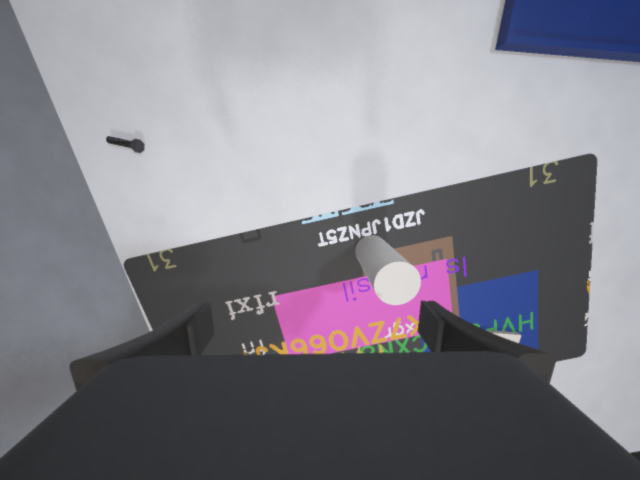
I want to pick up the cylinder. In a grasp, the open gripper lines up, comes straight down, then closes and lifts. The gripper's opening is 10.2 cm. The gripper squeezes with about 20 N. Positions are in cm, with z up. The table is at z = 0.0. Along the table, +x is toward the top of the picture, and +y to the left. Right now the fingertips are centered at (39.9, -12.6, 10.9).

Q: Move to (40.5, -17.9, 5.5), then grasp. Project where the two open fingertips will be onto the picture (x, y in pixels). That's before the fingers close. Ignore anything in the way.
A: (317, 267) and (459, 266)

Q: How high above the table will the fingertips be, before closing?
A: 5.5 cm

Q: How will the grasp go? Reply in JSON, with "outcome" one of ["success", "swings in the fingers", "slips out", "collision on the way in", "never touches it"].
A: {"outcome": "success"}
